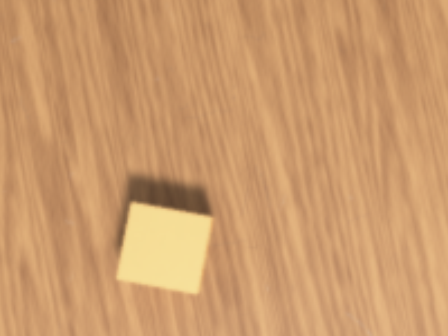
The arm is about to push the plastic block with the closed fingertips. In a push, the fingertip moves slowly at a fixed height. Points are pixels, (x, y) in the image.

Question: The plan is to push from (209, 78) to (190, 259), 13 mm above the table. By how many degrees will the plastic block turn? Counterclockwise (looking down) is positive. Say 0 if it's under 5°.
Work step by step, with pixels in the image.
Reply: In the image, it goes mostly down.
The center of mass is at (166, 247).
The push's line passes right of the center of mass.
Pushing down, right of the center of mass, turns it clockwise.
Answer: -45
